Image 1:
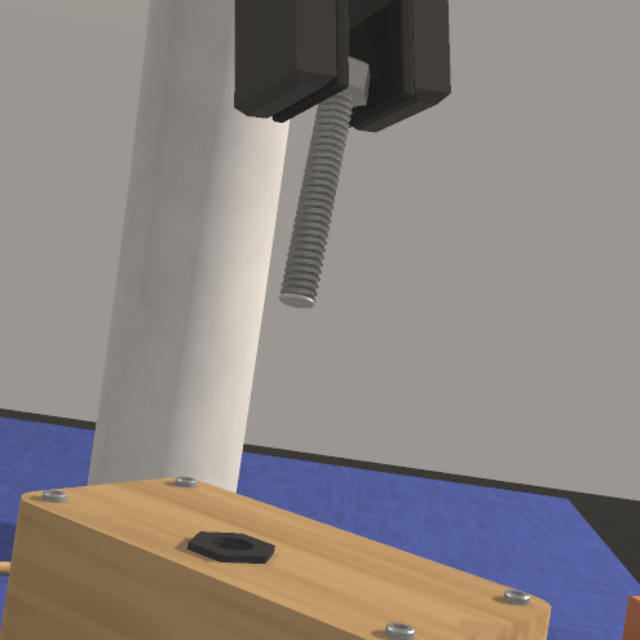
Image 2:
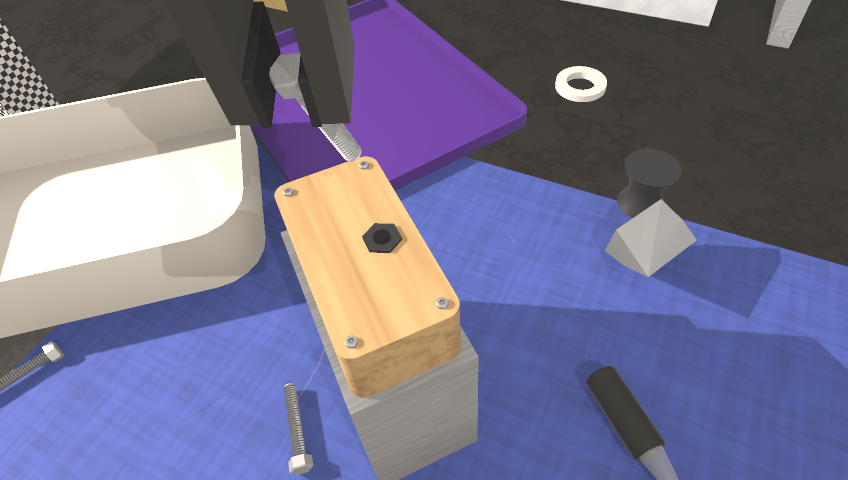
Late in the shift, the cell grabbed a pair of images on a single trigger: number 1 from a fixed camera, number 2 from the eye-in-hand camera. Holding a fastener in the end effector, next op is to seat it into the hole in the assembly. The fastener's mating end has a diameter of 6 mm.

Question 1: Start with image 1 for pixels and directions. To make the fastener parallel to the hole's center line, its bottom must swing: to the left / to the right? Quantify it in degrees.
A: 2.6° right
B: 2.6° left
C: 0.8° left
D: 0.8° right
A

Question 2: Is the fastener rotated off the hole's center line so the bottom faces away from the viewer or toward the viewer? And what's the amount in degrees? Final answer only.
toward, 21.2°
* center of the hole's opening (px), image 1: (232, 543)
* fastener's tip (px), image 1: (296, 302)
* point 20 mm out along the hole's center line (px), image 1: (251, 416)
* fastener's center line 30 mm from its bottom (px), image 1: (330, 131)
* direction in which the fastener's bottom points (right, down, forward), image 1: [-0.16, 0.92, -0.36]
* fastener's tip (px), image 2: (352, 153)
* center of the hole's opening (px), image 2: (381, 236)
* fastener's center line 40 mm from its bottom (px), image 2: (290, 73)
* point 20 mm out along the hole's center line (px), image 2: (374, 197)
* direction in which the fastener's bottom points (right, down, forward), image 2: [0.25, 0.35, 0.90]
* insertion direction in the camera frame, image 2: [0.06, 0.64, 0.77]
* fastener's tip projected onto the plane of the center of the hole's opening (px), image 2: (370, 234)
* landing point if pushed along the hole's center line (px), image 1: (259, 546)

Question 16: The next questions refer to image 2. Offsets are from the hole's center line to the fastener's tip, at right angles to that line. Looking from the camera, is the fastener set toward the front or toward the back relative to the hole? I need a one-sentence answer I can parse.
It is set toward the back.
